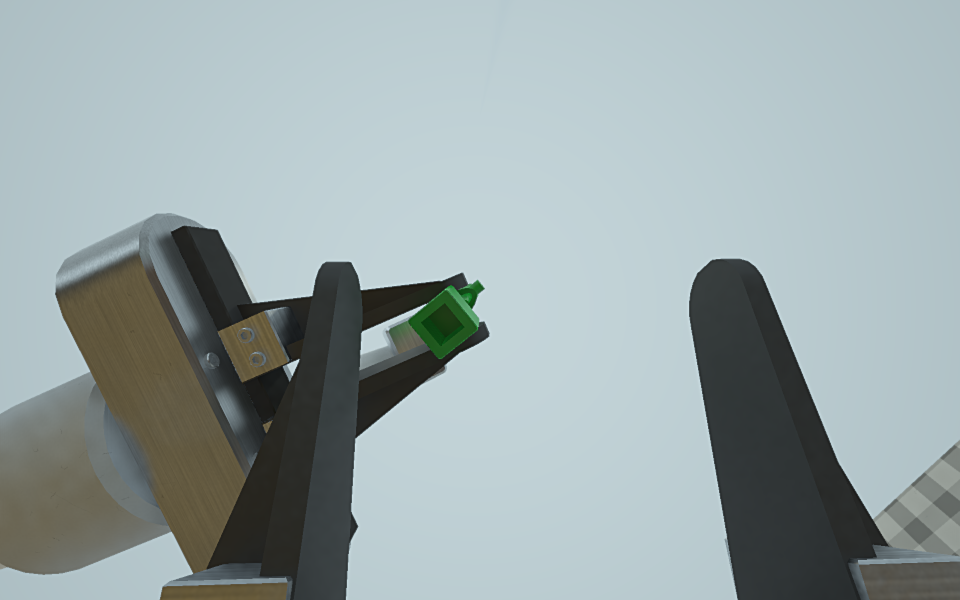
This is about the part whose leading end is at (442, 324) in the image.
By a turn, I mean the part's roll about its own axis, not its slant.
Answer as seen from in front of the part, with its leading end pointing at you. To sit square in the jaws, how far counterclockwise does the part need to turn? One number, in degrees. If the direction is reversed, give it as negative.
-16
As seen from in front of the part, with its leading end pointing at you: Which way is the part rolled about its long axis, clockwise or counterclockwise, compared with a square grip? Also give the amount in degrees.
16 deg counterclockwise
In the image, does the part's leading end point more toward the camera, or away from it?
Toward
